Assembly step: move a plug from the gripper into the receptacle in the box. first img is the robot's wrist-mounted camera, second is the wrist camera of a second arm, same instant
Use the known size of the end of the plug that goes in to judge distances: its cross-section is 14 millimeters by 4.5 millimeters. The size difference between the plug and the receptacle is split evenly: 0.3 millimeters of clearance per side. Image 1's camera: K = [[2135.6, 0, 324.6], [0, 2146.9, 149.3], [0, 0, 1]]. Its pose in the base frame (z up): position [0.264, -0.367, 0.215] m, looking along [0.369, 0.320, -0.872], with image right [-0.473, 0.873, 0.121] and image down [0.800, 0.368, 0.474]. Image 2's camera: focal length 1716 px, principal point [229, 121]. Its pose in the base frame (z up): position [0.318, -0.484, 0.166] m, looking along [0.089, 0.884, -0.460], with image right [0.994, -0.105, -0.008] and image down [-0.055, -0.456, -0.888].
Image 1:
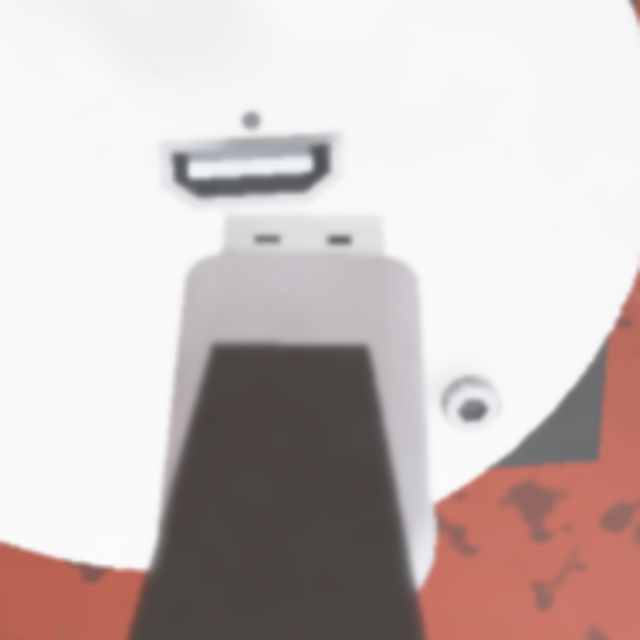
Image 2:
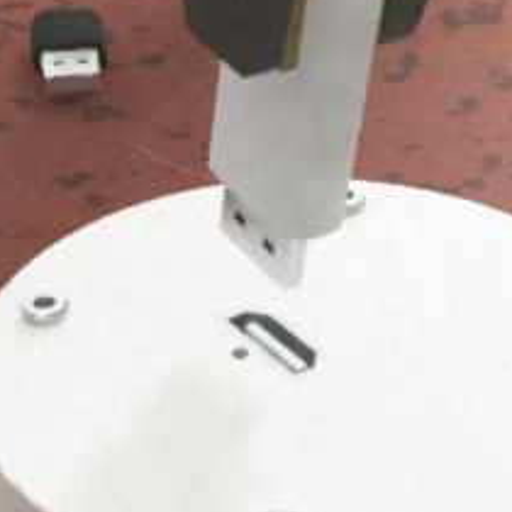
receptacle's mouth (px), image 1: [251, 171]
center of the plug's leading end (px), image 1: [304, 233]
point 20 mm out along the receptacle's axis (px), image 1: [273, 288]
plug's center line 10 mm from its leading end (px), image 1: [302, 300]
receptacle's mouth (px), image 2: [275, 340]
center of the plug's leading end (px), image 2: [265, 256]
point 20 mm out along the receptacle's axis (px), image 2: [276, 199]
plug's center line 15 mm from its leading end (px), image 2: [280, 153]
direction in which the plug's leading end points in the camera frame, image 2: [-0.11, 0.85, 0.52]
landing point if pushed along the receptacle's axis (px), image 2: [264, 323]
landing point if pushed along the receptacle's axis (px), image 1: [292, 178]

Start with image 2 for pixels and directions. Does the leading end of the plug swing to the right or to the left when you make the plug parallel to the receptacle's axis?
right

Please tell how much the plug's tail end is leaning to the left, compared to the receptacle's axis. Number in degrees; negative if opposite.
-7

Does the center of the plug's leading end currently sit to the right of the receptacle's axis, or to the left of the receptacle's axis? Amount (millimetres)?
1.4 mm left

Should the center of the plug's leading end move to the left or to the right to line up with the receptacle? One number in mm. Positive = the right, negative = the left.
1.4

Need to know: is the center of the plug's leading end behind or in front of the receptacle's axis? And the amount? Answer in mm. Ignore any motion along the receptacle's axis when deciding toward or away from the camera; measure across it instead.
3.5 mm behind

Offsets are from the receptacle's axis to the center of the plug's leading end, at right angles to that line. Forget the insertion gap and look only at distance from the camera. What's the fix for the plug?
Move it toward the camera.

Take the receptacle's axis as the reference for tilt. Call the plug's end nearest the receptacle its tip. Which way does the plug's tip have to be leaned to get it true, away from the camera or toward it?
Toward

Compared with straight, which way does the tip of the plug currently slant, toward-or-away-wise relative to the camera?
Away from the camera
